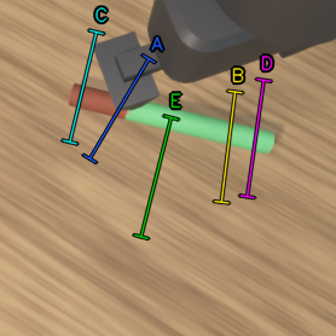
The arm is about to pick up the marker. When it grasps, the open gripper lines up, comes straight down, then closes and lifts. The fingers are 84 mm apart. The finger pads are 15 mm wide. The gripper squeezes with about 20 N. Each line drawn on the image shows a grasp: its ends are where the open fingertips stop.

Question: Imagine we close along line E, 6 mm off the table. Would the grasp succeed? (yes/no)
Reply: no
